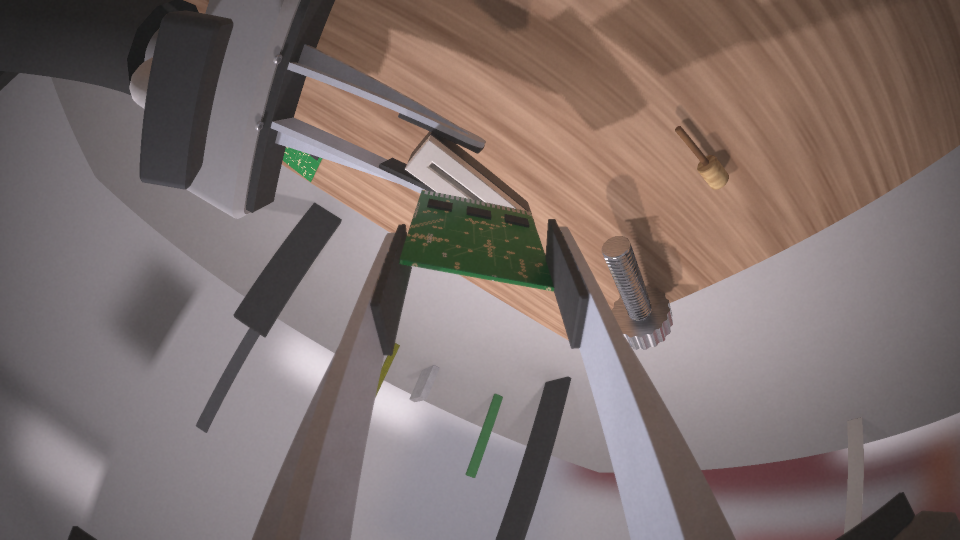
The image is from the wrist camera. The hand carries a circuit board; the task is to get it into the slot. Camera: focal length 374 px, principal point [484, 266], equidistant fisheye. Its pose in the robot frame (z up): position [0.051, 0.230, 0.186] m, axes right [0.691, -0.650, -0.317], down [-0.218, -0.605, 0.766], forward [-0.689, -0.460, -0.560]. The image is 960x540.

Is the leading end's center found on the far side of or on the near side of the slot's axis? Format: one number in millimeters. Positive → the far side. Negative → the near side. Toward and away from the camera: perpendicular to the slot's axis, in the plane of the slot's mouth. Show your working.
Leading end at [476, 202], slot at [472, 196]
Gap along the axis ≈ 9.1 mm
Pushed straight in, it lands at [476, 192]
Its miss has a component of 3.7 px to the near side
Scale that way ≈ 2.22 px/mm
Offset = 3.7 / 2.22 = 1.7 mm
=> -1.7
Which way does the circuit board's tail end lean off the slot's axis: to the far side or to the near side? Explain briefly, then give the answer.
Leading end at [476, 202]
50 mm back along its center line: [479, 273]
If it were straight, that would be at [482, 279]
The difference has a component of 6.5 px to the near side
At about 2.96 px/mm, that's 6.5 / 2.96 = 2.2 mm
Its tail end leans asin(2.2 / 50) = 3° that way, so its leading end points to the far side
=> Near side
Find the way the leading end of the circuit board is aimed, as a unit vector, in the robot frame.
[-0.49, -0.04, -0.87]
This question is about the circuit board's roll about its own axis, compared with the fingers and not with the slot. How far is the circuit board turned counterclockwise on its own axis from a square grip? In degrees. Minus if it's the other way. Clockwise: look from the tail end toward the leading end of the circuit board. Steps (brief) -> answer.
Across its leading end, its midline runs from [422, 191] to [529, 213]
Square in the fingers, that would run from [421, 204] to [531, 200]
So it's rolled about 15° clockwise
=> -15
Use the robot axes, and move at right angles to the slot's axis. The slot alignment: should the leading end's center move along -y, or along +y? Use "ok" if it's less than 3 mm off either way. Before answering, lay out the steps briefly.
Move right ≈ -1.5 mm, along [0.69, -0.62, -0.37]
Move to the far side ≈ 1.7 mm, along [-0.54, -0.79, 0.29]
y: -1.5 × -0.62 + 1.7 × -0.79 = -0.4 mm
=> ok
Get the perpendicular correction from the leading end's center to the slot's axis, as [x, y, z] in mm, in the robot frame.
[-1.9, -0.4, 1.0]
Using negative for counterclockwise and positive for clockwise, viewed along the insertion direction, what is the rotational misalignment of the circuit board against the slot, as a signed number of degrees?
-28°
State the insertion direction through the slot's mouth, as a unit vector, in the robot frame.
[-0.47, 0.00, -0.88]
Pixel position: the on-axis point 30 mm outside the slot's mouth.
[474, 232]
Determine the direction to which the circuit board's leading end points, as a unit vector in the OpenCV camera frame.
[-0.03, -0.54, 0.84]
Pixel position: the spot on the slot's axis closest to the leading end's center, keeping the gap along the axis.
[473, 206]
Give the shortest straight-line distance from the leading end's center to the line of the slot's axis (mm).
2.2 mm
